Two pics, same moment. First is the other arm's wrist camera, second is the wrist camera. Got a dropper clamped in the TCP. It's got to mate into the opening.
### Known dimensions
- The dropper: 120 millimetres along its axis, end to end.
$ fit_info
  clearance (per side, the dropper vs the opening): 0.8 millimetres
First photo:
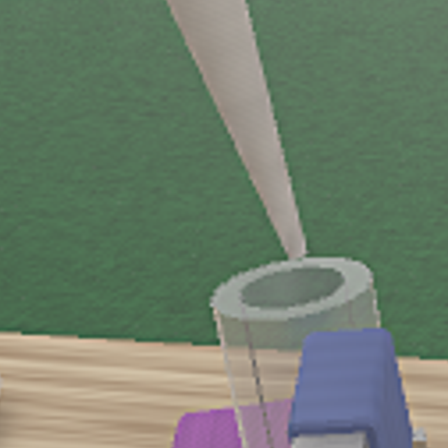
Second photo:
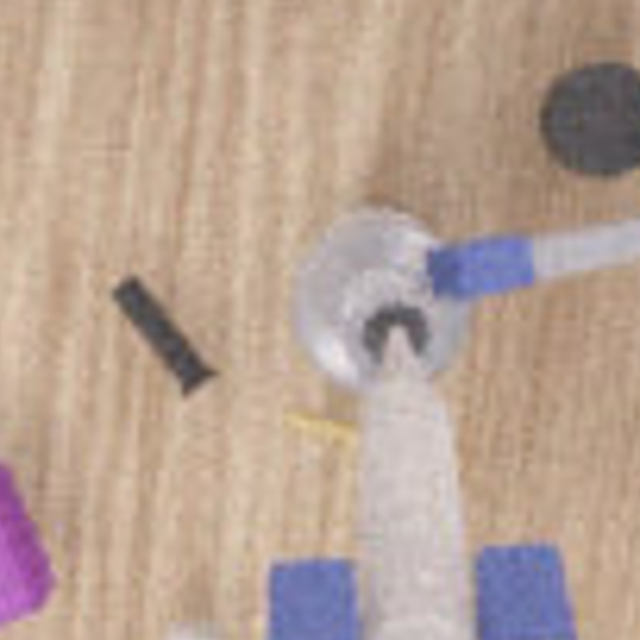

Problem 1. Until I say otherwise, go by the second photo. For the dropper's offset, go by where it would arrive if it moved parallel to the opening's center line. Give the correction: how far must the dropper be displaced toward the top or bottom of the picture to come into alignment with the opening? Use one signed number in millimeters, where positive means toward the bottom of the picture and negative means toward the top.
+1.5 mm
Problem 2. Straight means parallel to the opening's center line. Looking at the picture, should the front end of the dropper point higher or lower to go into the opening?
lower
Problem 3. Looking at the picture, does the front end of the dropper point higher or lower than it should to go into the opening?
higher
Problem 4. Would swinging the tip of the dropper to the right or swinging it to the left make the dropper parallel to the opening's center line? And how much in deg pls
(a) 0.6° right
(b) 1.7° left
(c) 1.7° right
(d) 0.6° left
b
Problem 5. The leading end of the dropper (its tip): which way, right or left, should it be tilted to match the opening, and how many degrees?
Left, 1.7°
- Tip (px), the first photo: (298, 255)
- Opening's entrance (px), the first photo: (292, 287)
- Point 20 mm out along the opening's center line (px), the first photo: (261, 123)
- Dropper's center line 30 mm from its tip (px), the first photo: (209, 5)
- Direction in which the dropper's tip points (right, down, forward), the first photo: [0.28, 0.91, 0.32]
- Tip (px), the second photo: (396, 330)
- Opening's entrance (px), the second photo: (396, 336)
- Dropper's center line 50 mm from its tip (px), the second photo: (404, 430)
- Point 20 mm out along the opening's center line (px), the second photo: (402, 350)
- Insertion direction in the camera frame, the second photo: [0.02, -0.28, 0.96]
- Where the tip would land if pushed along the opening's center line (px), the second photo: (395, 328)
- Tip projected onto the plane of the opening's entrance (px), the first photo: (304, 286)
